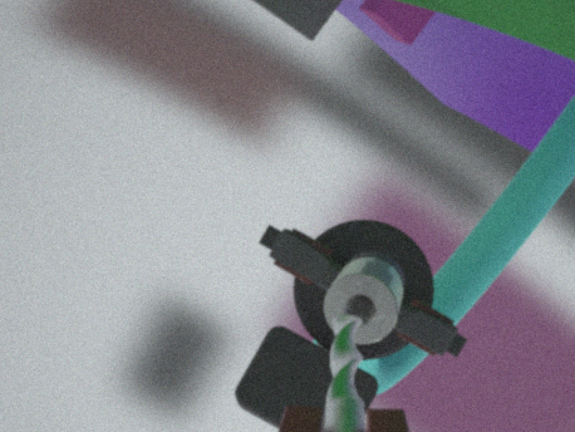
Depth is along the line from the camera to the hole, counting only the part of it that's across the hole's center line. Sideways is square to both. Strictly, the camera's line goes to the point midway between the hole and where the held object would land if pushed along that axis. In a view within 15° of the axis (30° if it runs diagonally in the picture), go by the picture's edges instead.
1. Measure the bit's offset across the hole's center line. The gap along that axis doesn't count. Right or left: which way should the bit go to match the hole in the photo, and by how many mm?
Right, 2 mm

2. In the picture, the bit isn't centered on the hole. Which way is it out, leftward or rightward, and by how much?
Leftward, 2 mm

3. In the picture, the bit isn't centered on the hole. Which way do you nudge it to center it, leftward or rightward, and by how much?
Rightward, 2 mm

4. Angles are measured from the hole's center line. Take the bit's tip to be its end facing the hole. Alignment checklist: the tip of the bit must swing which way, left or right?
right

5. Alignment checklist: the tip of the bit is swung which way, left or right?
left

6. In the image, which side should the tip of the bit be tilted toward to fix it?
Right

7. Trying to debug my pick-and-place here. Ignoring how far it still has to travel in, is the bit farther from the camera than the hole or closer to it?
Closer
